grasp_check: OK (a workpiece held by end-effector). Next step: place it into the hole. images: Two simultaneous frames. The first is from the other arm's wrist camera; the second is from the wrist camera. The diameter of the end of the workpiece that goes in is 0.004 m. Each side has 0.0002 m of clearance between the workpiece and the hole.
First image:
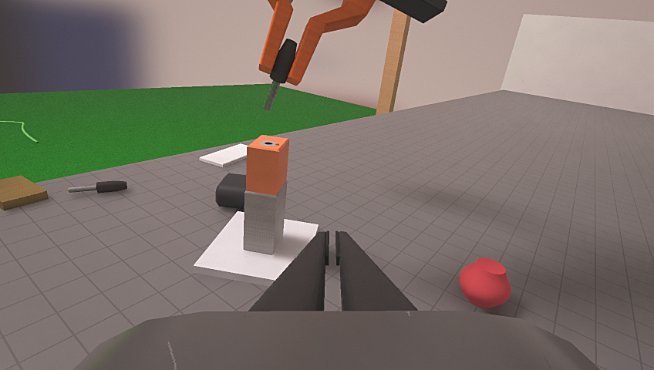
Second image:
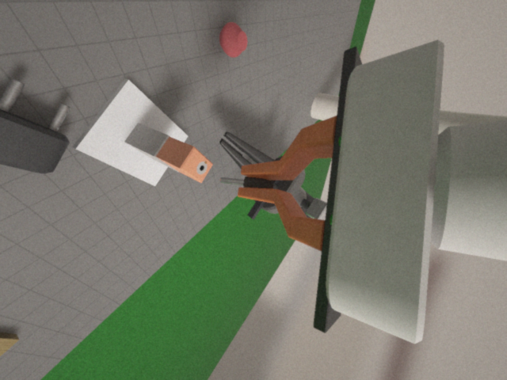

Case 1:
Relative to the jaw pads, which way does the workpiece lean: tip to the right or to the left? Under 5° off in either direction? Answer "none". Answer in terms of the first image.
none
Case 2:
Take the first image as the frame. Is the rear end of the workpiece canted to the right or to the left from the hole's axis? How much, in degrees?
Right, 16°
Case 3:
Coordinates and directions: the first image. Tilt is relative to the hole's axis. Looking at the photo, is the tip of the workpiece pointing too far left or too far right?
It's pointing too far left.
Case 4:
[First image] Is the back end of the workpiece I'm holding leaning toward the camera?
Yes.
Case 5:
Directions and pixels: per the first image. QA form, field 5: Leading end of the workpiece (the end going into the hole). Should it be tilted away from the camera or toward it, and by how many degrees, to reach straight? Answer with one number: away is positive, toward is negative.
-15°
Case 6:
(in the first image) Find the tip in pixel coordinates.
(266, 109)
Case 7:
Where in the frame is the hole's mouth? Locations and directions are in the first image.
(268, 143)
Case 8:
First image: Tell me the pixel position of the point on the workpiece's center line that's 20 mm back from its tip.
(278, 75)
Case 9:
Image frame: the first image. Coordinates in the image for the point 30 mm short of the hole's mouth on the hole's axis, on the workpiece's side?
(271, 89)
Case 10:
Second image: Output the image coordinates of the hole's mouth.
(202, 168)
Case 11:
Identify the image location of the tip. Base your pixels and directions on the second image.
(220, 179)
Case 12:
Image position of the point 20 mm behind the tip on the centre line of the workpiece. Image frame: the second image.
(247, 182)
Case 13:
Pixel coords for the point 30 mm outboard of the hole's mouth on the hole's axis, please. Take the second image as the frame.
(233, 182)
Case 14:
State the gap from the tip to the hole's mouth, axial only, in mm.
19.2 mm
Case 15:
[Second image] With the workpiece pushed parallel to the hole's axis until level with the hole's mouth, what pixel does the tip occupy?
(201, 170)
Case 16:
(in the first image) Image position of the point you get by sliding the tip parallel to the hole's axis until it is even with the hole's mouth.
(264, 143)
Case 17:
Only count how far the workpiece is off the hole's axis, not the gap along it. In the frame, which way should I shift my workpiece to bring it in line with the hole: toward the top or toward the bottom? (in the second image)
top
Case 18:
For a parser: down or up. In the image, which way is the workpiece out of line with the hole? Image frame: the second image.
down
